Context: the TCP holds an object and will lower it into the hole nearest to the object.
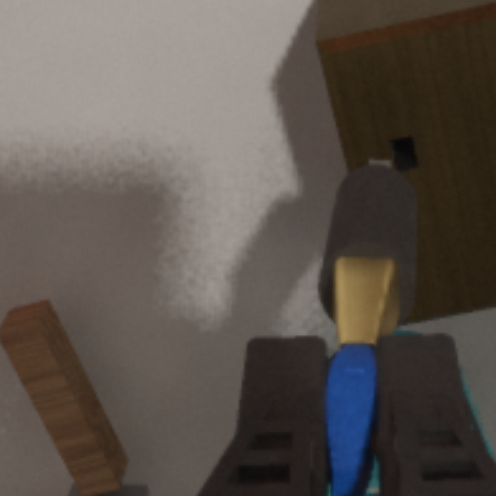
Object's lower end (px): (379, 174)
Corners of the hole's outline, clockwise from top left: (389, 140), (412, 135), (419, 167), (396, 172)
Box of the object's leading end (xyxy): [369, 158, 390, 189]
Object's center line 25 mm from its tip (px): (369, 264)
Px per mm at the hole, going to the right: 6.5
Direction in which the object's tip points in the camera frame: [0.08, -0.41, 0.91]
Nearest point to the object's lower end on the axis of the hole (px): (406, 166)
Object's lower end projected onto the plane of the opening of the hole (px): (378, 161)
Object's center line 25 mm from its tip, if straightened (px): (388, 260)
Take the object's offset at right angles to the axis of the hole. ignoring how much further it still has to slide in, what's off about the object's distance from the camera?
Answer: it's too far
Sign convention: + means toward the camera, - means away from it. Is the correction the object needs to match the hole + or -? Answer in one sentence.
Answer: The correction is +.
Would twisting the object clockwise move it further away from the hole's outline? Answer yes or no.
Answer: Yes
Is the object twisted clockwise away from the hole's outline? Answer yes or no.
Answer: Yes
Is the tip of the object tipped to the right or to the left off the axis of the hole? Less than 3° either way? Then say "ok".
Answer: Right
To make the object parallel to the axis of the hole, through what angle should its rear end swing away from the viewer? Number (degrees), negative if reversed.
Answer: -1
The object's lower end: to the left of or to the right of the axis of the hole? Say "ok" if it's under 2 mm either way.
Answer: Left
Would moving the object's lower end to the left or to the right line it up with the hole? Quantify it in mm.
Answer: 4.1 mm right
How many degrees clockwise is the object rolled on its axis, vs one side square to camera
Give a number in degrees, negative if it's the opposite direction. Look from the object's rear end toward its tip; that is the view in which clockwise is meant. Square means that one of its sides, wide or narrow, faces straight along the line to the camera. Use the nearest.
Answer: -5
